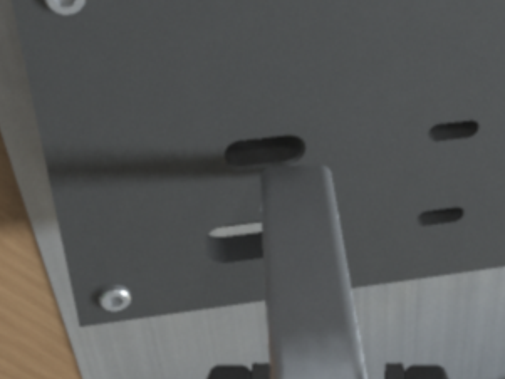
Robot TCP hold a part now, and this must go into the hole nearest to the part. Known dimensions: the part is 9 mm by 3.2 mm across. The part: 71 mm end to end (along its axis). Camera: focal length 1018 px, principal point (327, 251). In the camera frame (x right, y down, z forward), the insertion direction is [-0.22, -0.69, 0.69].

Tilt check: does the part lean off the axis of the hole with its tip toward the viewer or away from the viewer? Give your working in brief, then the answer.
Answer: If it were straight, the part would be seen about 42° from end-on
It's seen about 27° from end-on
Its rear end leans 42 - 27 = 15° toward the viewer, so its tip points away from the viewer
Final answer: Away

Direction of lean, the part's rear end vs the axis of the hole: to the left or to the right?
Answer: Left

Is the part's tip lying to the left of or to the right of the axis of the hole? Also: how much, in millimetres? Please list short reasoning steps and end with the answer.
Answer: Tip at (295, 174), hole at (263, 152)
Gap along the axis ≈ 2.9 mm
Pushed straight in, it lands at (290, 160)
Its miss has a component of 23.8 px to the right
Scale that way ≈ 7.84 px/mm
Offset = 23.8 / 7.84 = 3.0 mm
Final answer: 3.0 mm right

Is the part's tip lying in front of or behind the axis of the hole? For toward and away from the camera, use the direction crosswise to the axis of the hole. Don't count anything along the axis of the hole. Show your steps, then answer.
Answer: Tip at (295, 174), hole at (263, 152)
Gap along the axis ≈ 2.9 mm
Pushed straight in, it lands at (290, 160)
Its miss has a component of 15.0 px away from the viewer
Scale that way ≈ 5.97 px/mm
Offset = 15.0 / 5.97 = 2.5 mm
Final answer: Behind

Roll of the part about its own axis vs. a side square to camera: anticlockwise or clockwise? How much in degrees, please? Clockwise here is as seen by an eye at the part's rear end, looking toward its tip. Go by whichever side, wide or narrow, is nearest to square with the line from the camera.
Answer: 4° clockwise
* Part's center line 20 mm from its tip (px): (304, 257)
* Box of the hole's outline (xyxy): [224, 137, 302, 168]
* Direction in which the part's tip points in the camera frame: [-0.08, -0.52, 0.85]
